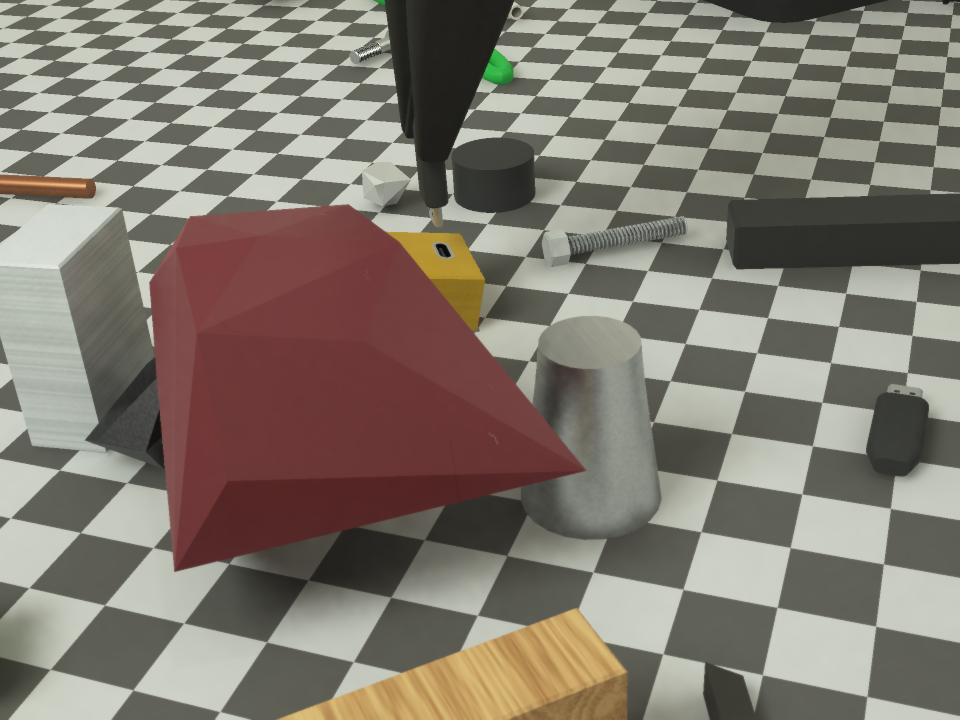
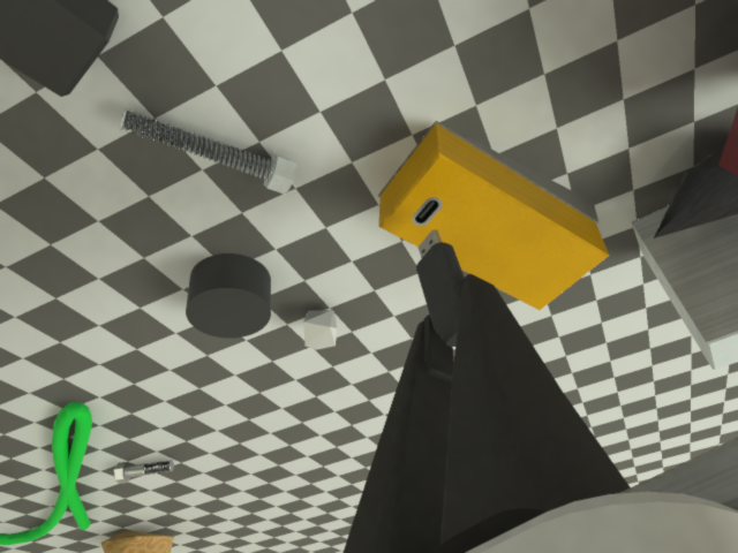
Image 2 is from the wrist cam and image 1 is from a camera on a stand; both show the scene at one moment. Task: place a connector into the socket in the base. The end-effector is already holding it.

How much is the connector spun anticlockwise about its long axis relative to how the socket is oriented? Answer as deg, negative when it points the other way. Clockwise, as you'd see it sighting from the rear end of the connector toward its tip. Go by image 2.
2
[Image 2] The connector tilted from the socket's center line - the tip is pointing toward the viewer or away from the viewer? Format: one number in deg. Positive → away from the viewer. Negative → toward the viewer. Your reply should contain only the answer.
-6
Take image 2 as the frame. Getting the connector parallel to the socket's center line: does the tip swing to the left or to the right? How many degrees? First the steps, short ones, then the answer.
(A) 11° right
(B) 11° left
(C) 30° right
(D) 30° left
Tip at (428, 239)
30 mm back along its center line: (456, 325)
If it were straight, that would be at (432, 319)
The difference has a component of 24.5 px to the right
At about 4.22 px/mm, that's 24.5 / 4.22 = 5.8 mm
Its rear end leans asin(5.8 / 30) = 11° that way, so its tip points to the left
Answer: A
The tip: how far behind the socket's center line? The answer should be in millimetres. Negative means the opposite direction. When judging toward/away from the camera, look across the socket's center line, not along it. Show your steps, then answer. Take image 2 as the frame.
Image 2: tip at (428, 239), socket at (426, 211)
Image 1: tip at (436, 221), socket at (443, 250)
Let g be the gap along the axis, d the offset away from image 2's camera, and s the offset to the right in image 2
s ≈ -0.1 mm
In image 2 it looks 7.6 mm out along the axis: 0.6 g + 0.8 d = 7.6
In image 1 it looks 8.0 mm out along the axis: 0.91 g + 0.25 d - 0.33 s = 8.0
Solving: g = 7.7 mm, d = 3.7 mm
Answer: 3.7
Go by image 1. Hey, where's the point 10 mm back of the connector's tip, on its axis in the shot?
(433, 189)
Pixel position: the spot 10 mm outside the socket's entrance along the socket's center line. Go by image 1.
(447, 218)
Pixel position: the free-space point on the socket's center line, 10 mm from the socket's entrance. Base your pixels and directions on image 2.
(428, 234)
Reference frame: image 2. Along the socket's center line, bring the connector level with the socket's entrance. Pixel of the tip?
(427, 222)
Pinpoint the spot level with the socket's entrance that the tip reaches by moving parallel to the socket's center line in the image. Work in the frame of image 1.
(433, 245)
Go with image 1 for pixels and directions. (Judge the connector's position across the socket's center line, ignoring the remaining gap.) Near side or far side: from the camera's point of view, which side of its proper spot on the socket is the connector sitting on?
Far side
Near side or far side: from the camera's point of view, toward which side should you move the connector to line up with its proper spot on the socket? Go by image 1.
Near side
